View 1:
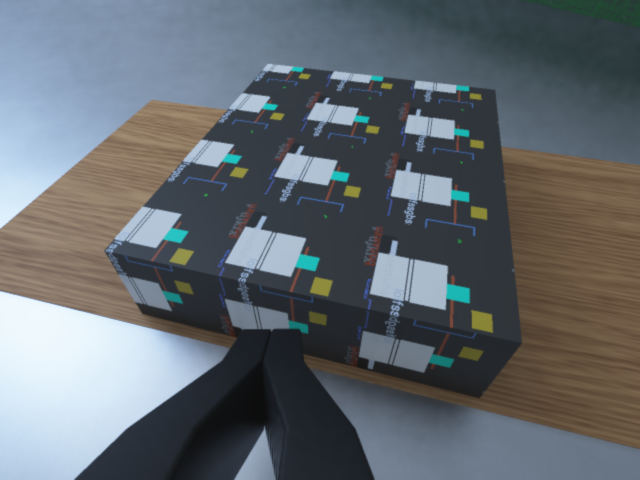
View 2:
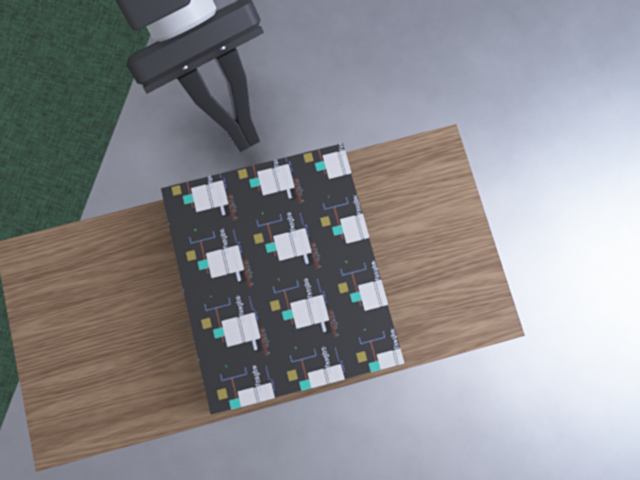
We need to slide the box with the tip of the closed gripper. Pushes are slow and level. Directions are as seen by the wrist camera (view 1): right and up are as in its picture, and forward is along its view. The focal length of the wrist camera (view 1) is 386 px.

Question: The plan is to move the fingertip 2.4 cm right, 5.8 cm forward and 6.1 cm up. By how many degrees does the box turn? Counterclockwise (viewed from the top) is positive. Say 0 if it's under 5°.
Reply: 0
